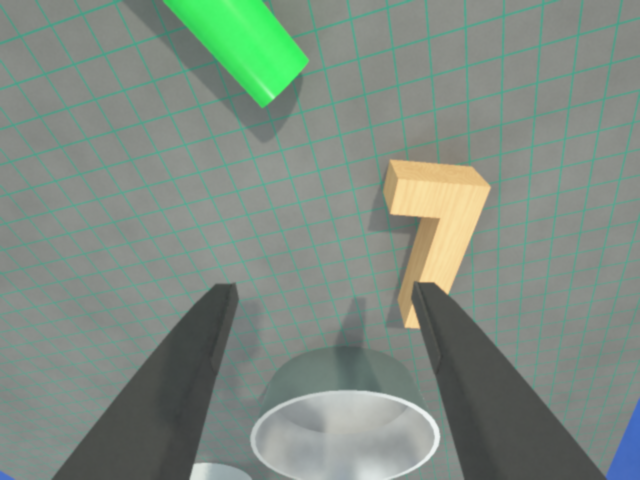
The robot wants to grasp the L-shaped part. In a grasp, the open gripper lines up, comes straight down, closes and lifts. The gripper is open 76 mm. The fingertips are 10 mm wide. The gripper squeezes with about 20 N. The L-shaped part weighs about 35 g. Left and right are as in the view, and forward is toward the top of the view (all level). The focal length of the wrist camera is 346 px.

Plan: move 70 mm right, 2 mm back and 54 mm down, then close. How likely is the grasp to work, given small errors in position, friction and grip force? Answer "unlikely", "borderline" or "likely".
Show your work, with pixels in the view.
Open fingertips: (380, 228) and (514, 227)
Their height above the table: 9 mm
Way in: clear.
The fingers overlap it by 16 mm from their tips.
Width at the pads: 20 mm
Once gripped, the pads press on it about 5° from head-on.
Weight: about 35 g
Center of mass: (431, 241), 9 mm horizontally from the middle of where it's gripped
The pads can hold that.
Answer: likely

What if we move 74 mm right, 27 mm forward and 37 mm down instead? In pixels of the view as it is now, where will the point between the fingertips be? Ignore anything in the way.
(478, 196)

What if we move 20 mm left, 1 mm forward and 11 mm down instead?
(281, 271)

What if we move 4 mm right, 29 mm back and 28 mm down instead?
(331, 295)

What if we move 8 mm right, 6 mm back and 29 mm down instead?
(340, 260)
